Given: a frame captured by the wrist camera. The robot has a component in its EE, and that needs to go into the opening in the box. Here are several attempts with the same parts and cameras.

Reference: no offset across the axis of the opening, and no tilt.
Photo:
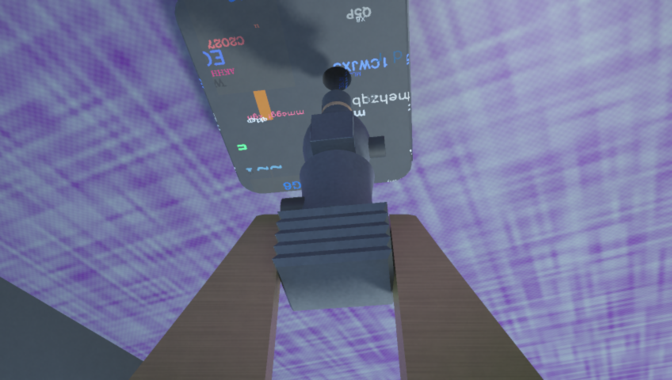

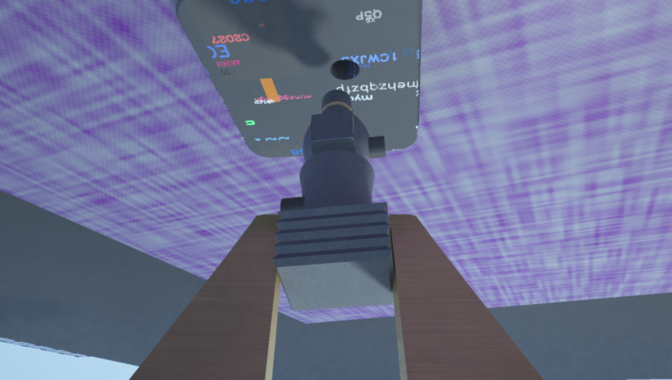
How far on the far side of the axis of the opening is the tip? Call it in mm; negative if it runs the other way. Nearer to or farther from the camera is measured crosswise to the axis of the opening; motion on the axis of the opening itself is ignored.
0.3
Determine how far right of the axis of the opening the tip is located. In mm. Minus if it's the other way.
-2.0
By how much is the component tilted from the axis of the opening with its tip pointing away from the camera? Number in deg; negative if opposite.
16
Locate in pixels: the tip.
[336, 101]

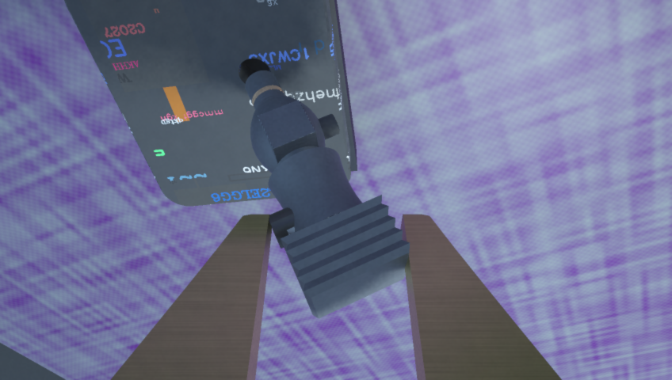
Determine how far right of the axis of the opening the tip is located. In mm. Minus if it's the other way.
1.7
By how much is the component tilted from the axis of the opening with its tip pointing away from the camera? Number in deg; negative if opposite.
-8
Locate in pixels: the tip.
[260, 82]

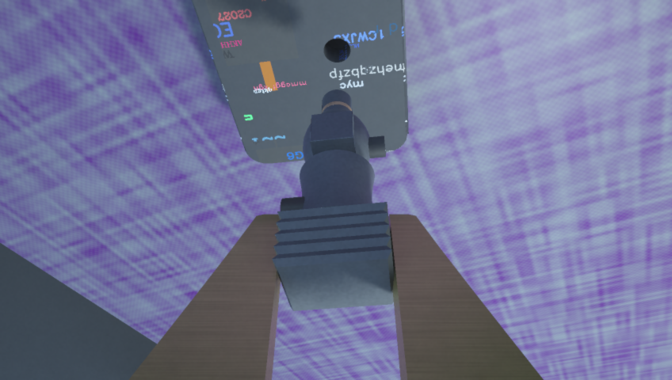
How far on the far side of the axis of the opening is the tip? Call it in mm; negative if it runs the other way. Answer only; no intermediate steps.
0.1
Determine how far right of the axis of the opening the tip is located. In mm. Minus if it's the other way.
0.0
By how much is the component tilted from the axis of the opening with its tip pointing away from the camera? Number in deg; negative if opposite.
0
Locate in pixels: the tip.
[336, 101]

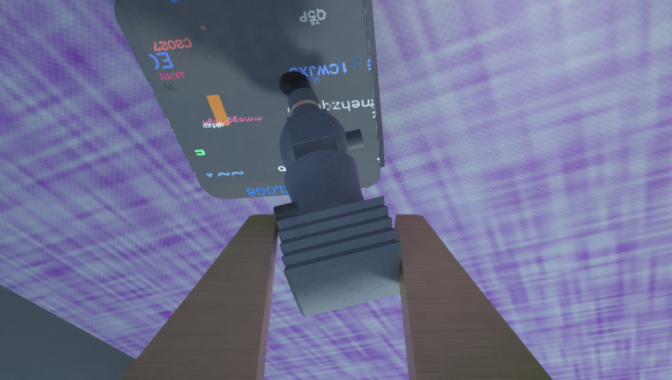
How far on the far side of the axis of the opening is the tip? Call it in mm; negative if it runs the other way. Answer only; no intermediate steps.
2.4
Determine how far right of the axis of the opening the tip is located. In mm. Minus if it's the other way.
2.5
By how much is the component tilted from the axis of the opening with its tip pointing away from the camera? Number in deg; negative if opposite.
2
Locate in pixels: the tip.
[302, 99]

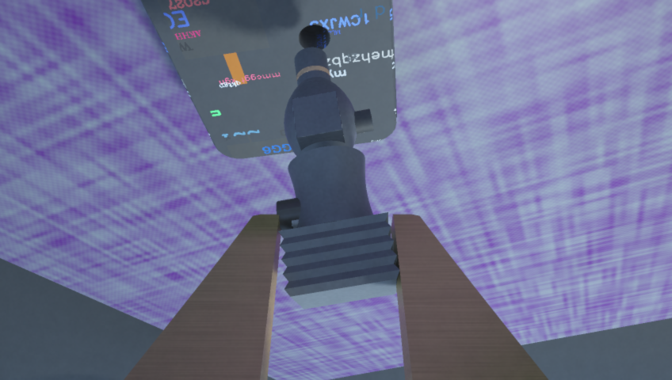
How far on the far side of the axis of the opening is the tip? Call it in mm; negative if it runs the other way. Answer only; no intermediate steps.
-2.5
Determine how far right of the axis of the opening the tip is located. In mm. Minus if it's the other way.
-1.2
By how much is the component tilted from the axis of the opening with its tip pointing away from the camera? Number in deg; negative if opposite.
-13
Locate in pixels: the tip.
[310, 57]

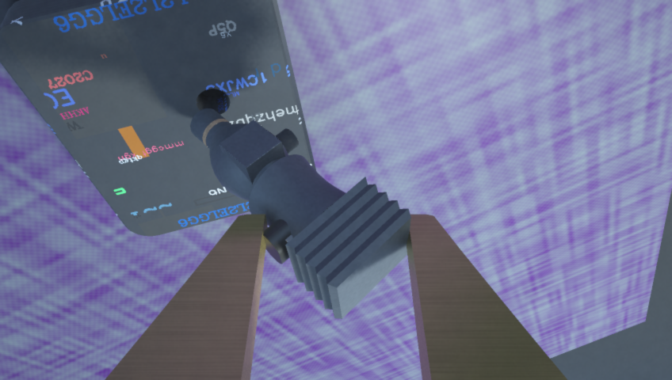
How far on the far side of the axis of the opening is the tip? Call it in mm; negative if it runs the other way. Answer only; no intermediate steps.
2.2
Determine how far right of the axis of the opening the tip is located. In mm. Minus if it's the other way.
-2.6
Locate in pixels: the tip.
[203, 122]

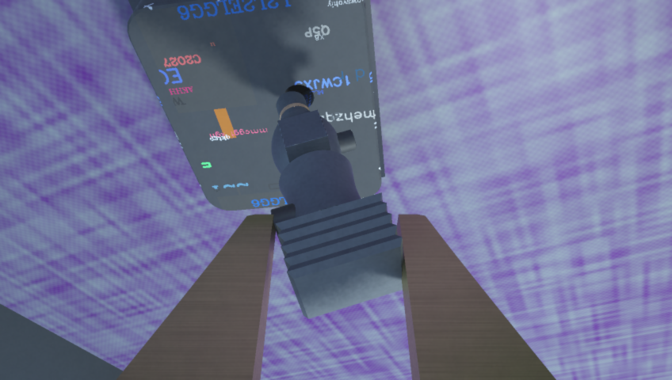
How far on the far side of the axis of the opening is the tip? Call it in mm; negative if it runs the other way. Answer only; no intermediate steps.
-1.4
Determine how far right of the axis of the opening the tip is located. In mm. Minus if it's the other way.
-2.0
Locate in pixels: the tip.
[290, 103]
